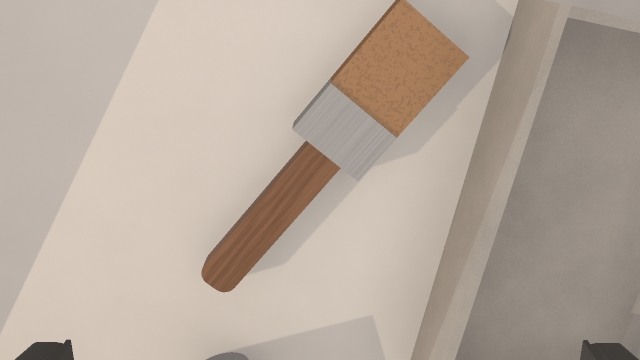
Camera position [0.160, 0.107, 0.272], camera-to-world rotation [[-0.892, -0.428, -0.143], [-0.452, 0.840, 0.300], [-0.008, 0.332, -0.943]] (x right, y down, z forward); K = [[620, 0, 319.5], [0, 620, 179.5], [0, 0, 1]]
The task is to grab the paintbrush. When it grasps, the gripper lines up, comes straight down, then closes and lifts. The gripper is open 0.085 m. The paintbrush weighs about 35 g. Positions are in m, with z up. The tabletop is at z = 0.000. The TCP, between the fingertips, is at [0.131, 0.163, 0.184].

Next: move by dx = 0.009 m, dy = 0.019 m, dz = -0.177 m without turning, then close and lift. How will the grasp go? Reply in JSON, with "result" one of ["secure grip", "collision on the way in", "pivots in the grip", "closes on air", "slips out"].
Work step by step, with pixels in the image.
Open fingertips: [192, 142] and [383, 142]
Their height above the table: 0.007 m
Way in: a finger hits the paintbrush at [386, 150].
Answer: {"result": "collision on the way in"}

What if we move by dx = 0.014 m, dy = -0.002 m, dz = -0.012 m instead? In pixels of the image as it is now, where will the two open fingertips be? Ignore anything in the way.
[30, 282] and [497, 282]

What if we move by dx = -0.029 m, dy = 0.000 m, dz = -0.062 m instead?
[265, 262] and [581, 262]

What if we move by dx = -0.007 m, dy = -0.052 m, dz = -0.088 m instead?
[278, 39] and [584, 38]
